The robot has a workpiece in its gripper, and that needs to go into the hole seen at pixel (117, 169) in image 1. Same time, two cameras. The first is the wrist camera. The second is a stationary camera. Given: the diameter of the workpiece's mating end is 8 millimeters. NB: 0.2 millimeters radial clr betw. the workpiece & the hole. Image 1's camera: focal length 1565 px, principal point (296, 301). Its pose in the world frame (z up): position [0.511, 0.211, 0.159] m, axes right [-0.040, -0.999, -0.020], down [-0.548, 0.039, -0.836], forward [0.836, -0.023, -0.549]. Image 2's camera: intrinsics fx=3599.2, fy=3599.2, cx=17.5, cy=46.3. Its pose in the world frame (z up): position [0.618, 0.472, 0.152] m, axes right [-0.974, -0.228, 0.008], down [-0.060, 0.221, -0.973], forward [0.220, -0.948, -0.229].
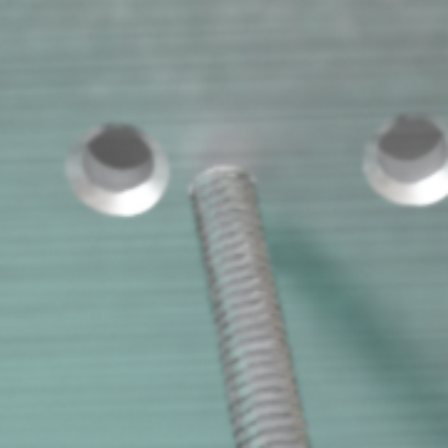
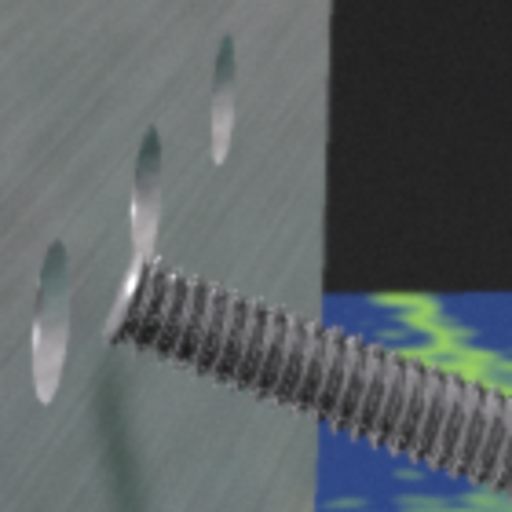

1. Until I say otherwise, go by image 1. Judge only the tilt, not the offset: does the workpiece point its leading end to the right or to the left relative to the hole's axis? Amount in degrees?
Left, 10 degrees

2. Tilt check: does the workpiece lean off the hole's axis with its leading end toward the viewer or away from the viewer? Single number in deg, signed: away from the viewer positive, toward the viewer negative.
-19

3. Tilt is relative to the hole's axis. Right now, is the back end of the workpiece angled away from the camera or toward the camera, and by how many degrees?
Away from the camera, 19 degrees

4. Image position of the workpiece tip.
(222, 187)

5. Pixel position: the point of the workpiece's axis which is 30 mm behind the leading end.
(264, 403)

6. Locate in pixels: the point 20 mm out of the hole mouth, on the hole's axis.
(105, 260)

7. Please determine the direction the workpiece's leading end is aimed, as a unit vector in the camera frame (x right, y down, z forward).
[-0.17, -0.79, 0.59]

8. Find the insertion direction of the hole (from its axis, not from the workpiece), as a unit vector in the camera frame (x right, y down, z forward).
[-0.03, -0.55, 0.84]

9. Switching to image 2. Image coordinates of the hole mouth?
(51, 321)

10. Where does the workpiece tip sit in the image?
(119, 296)

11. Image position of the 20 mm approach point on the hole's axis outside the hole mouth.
(324, 343)

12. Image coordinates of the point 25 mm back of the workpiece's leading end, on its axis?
(427, 414)

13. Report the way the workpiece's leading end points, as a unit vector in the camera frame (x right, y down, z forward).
[-0.93, -0.36, 0.00]

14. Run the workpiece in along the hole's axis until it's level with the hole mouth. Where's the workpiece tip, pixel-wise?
(87, 294)

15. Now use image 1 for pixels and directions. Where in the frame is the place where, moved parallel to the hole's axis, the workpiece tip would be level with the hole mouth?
(222, 177)

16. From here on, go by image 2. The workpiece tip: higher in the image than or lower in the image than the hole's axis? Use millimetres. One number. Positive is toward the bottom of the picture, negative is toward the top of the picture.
-2.2

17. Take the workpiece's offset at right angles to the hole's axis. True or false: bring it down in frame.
True

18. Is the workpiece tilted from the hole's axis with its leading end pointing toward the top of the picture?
Yes

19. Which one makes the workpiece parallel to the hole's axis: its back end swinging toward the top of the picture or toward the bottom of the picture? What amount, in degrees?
Up, 16 degrees
